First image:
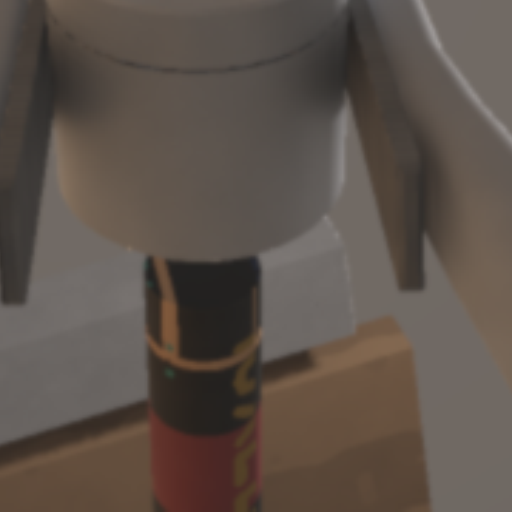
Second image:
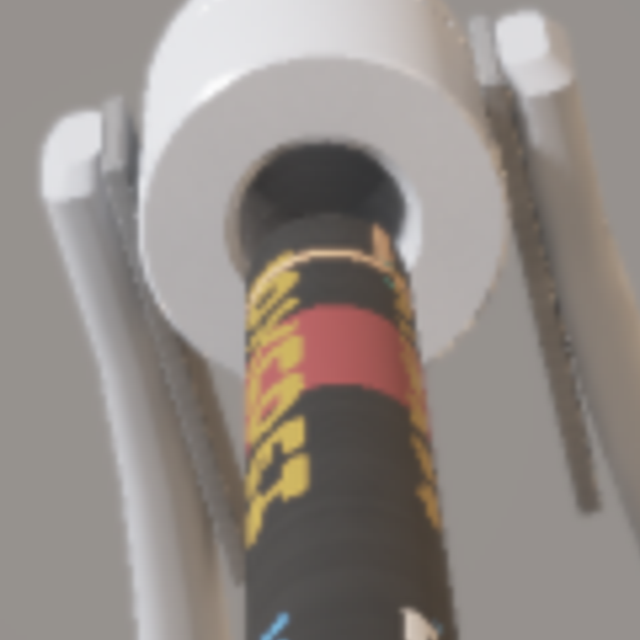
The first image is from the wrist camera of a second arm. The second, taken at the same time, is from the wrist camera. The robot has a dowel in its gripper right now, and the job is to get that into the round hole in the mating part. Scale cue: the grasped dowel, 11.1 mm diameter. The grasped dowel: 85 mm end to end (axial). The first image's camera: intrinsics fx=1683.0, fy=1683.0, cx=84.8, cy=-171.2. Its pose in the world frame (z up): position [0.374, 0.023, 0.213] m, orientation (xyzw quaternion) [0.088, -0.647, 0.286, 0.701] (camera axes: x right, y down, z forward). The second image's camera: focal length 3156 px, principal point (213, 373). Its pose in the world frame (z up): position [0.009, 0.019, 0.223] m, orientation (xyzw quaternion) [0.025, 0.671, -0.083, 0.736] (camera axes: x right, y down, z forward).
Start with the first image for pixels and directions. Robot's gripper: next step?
It's lined up and straight, so guide it straight in.

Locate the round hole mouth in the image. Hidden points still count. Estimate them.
(200, 169)

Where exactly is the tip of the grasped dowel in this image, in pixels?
(202, 268)

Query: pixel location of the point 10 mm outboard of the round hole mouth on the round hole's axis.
(201, 255)

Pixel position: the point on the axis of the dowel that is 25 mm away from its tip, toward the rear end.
(206, 462)

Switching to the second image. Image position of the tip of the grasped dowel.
(327, 291)

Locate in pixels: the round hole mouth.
(323, 228)

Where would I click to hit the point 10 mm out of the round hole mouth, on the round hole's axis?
(327, 282)

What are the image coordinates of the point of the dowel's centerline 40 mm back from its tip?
(347, 568)

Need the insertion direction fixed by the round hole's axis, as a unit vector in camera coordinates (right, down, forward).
[0.01, -0.40, 0.91]

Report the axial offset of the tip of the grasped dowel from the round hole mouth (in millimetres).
11.6 mm

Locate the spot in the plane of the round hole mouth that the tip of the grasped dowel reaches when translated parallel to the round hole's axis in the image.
(323, 228)

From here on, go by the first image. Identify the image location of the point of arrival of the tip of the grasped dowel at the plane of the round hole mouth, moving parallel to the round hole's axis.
(200, 169)
